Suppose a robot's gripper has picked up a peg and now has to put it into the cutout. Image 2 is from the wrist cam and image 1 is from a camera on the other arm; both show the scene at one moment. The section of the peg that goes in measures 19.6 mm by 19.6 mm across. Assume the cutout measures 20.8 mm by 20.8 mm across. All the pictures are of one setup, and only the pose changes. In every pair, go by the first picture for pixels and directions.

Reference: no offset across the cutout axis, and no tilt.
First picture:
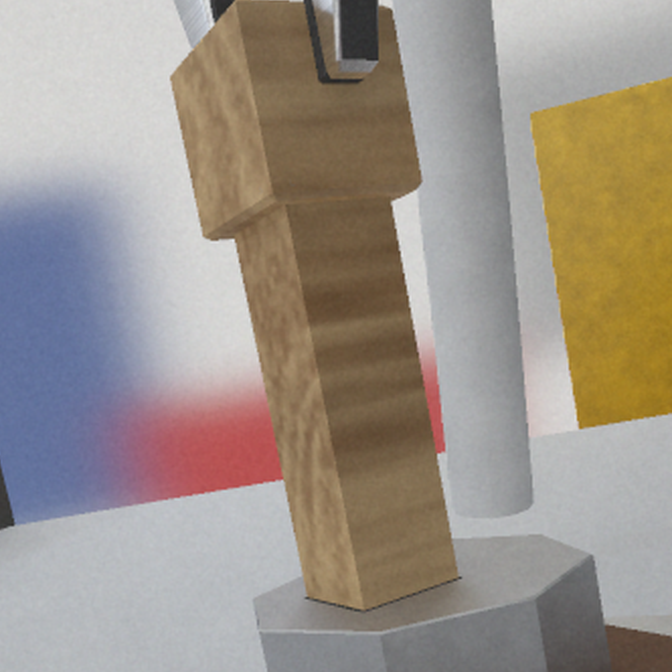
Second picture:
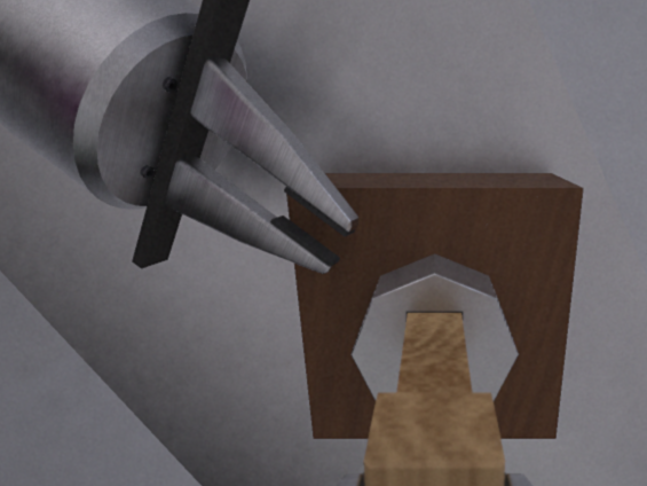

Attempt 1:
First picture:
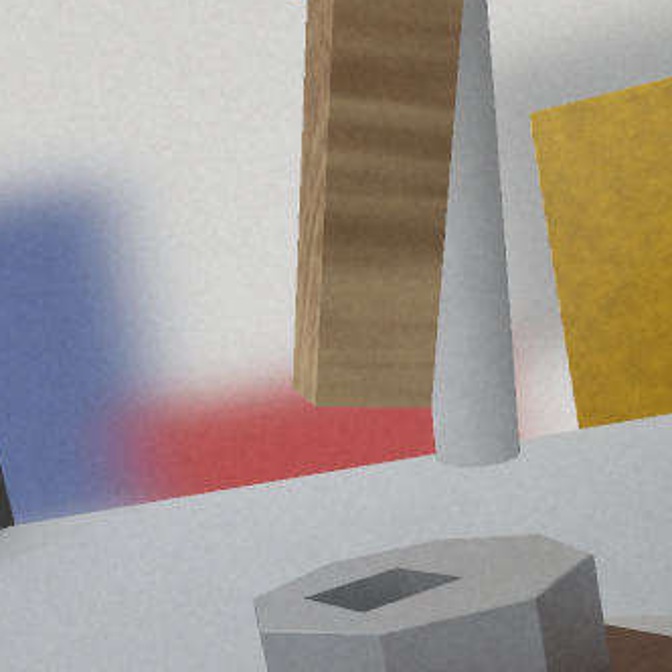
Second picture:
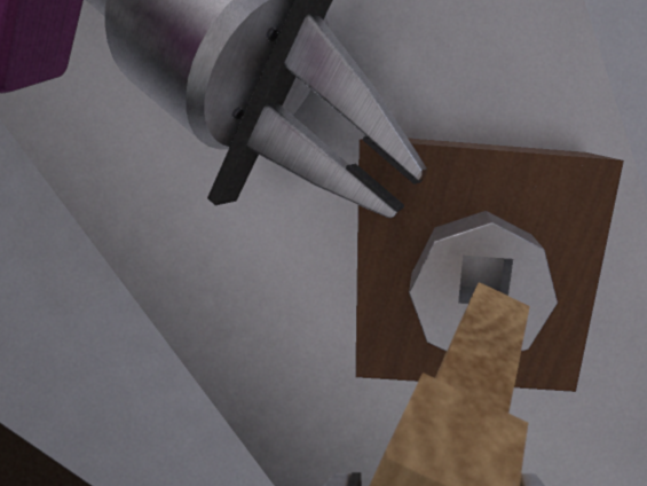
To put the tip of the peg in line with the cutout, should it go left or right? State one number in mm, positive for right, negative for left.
-2.4
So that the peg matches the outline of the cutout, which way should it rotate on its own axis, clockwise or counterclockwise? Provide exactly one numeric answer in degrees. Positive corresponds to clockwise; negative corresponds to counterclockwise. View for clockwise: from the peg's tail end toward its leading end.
-18
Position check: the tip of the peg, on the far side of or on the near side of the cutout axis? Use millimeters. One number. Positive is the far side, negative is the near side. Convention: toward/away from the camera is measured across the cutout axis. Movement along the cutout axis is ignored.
1.3
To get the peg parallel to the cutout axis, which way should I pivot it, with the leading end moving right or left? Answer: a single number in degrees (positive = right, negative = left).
14
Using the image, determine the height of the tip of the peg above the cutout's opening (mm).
33.5

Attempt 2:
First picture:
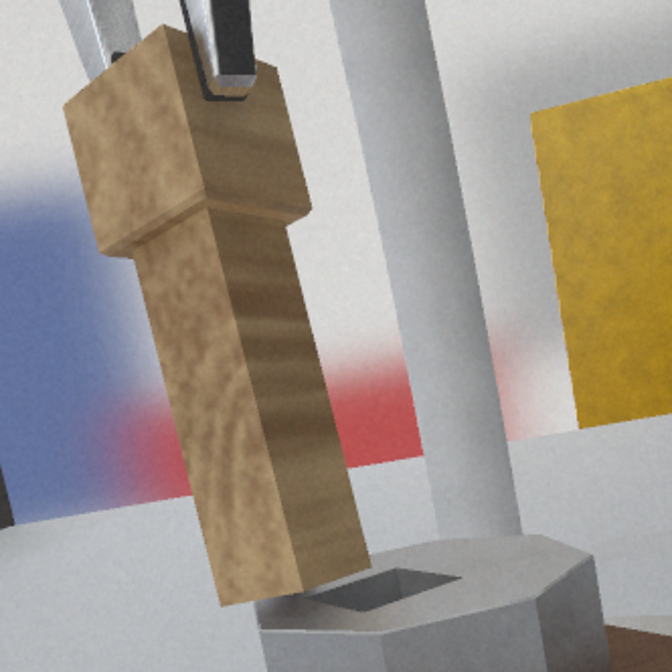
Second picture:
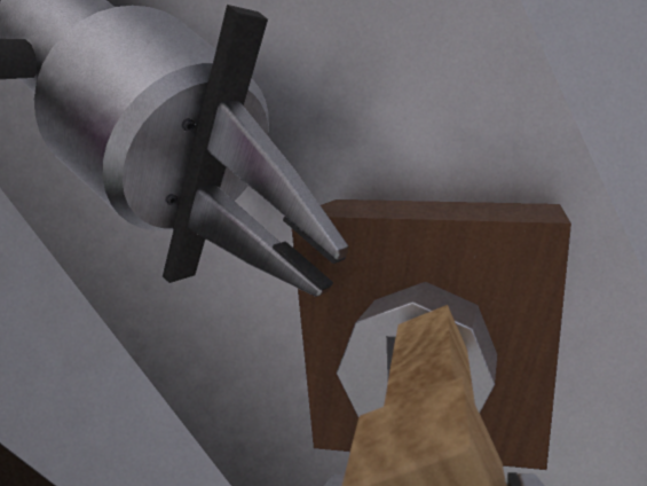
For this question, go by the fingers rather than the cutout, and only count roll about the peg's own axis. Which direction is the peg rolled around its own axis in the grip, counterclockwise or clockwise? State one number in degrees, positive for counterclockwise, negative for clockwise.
23
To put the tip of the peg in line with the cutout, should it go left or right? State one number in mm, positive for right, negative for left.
14.6
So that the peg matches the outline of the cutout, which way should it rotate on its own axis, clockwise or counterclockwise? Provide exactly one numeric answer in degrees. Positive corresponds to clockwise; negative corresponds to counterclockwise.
23
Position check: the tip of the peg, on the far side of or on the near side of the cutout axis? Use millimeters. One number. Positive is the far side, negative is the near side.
1.5
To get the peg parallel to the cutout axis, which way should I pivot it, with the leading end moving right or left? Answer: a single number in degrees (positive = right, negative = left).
-3
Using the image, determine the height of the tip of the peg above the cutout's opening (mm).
2.8

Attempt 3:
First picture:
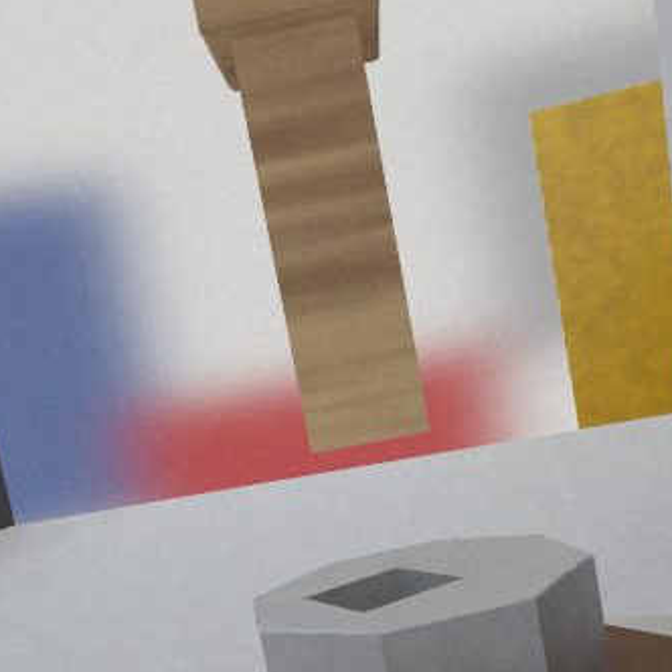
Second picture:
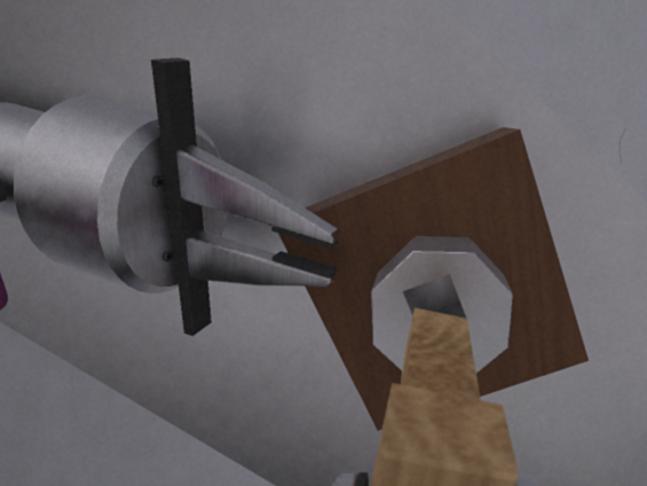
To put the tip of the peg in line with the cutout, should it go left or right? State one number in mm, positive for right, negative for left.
-3.2
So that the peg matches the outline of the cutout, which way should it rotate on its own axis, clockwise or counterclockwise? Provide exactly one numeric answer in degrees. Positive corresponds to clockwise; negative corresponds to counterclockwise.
-33
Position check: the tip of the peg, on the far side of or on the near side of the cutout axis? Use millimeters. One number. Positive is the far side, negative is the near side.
0.6
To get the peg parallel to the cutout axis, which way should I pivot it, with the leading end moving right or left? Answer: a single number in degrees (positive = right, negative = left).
0
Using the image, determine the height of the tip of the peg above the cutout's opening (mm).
26.3

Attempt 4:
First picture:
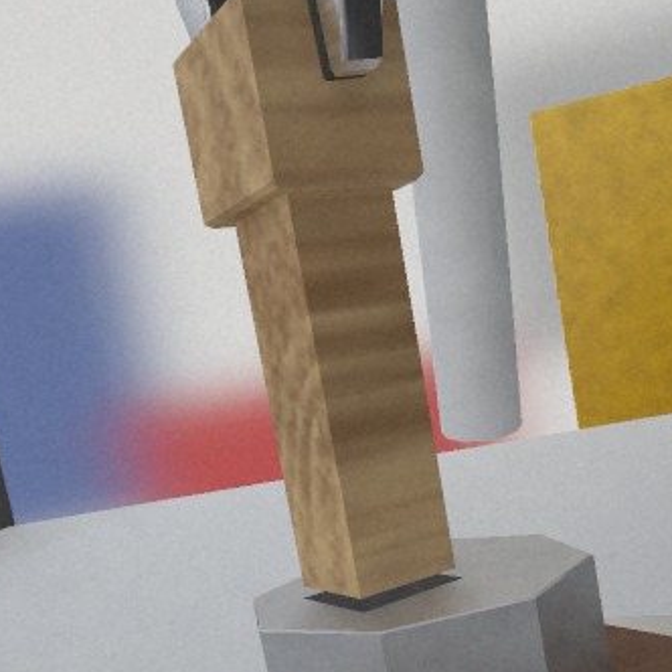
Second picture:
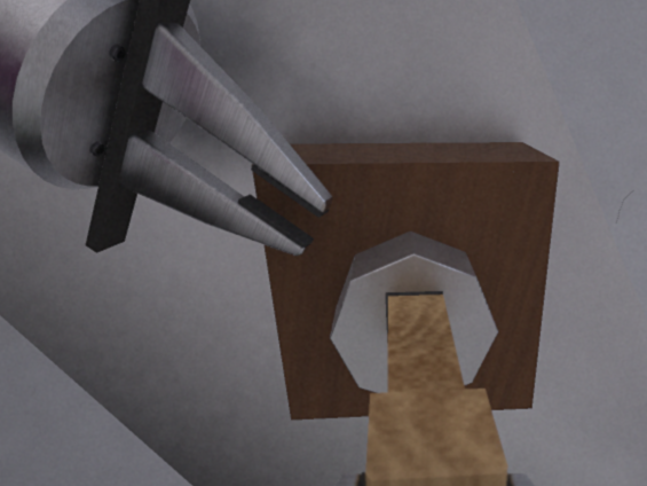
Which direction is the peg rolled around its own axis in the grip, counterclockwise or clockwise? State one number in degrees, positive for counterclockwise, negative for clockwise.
0
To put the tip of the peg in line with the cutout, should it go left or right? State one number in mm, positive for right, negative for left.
0.2
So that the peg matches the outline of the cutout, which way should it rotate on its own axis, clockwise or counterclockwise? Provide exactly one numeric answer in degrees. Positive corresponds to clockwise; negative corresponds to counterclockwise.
0
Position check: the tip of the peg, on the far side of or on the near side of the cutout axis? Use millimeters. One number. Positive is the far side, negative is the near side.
0.4
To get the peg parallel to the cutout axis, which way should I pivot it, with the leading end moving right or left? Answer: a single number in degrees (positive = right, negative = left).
1
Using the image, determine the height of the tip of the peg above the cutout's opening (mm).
2.0

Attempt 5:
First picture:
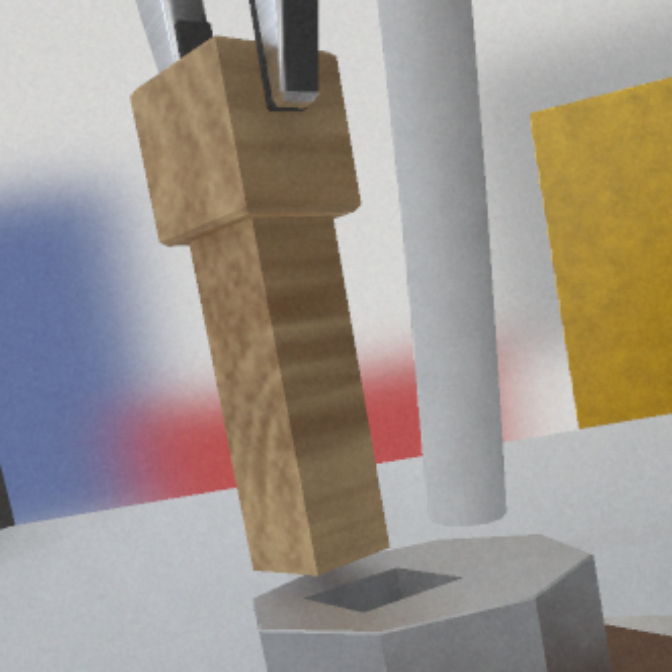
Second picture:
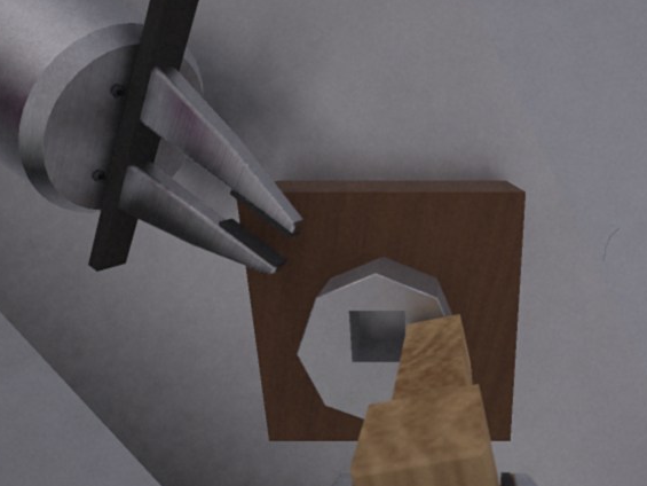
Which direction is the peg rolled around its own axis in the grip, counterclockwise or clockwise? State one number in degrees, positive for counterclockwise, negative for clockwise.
13
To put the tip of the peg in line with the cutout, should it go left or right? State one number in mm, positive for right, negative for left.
10.0
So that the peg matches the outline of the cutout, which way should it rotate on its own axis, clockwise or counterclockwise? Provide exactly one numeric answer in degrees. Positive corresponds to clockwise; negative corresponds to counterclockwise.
13
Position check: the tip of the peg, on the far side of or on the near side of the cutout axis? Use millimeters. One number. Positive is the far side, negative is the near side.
21.0
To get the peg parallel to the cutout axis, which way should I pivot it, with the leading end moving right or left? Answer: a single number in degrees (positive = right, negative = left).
1
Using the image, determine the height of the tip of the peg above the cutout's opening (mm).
3.1
